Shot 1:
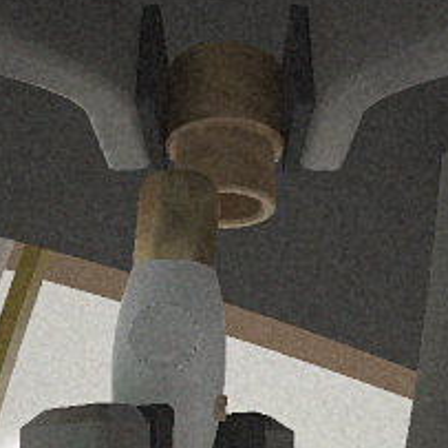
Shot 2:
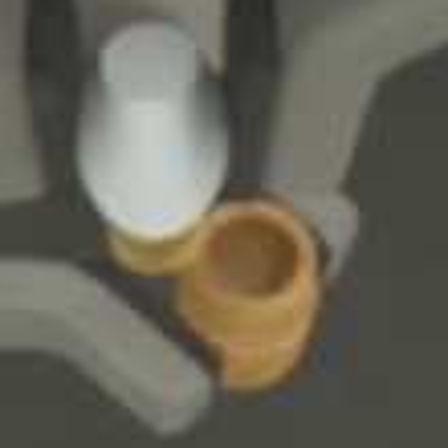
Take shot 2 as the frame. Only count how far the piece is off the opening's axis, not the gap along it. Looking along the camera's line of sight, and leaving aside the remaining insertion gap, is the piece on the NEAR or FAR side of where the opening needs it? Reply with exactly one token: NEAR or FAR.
FAR
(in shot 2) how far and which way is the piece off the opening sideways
10.5 mm left
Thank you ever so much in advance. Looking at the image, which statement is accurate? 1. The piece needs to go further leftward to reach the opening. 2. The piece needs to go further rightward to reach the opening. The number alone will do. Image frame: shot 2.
2
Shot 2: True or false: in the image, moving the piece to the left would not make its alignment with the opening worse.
False
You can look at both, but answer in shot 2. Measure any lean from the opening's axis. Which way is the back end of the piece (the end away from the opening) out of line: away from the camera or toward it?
Toward it
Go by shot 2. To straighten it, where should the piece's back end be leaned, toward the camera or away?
It should be leaned away from the camera.
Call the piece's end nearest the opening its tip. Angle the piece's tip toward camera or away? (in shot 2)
toward
